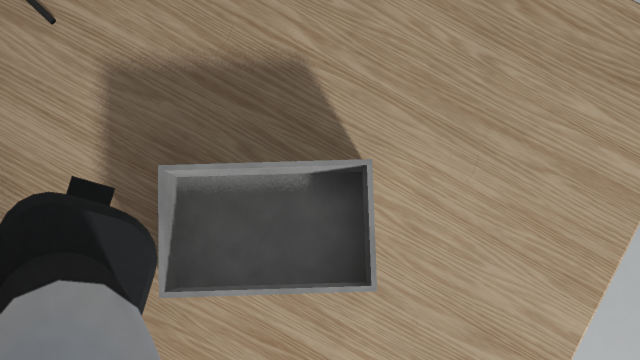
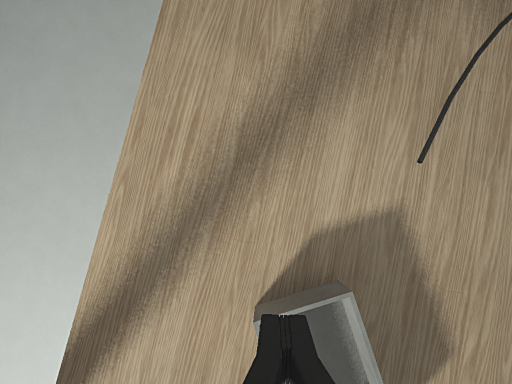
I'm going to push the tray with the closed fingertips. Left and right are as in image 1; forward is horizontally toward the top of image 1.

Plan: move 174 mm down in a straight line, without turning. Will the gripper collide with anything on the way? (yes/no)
yes
